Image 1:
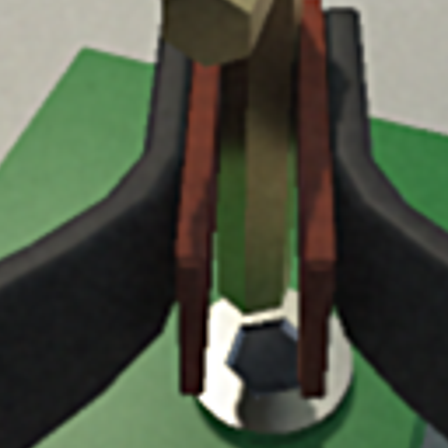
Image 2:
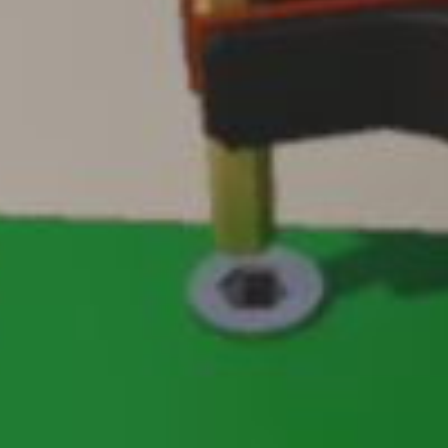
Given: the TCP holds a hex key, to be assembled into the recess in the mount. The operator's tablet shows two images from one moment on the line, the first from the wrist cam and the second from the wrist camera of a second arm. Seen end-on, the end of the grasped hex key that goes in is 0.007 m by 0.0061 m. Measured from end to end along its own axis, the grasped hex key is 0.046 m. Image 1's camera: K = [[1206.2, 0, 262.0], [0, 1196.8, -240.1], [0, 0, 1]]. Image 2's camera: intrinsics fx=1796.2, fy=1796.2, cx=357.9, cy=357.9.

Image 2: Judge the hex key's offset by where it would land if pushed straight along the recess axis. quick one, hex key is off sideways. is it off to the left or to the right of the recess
to the left

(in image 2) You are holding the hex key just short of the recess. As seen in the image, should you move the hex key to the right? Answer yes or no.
Yes

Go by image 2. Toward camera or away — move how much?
1.8 mm away from the camera.

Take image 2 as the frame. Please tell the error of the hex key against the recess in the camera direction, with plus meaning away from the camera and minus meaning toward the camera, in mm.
-1.8 mm

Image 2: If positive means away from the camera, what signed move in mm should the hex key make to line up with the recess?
+1.8 mm
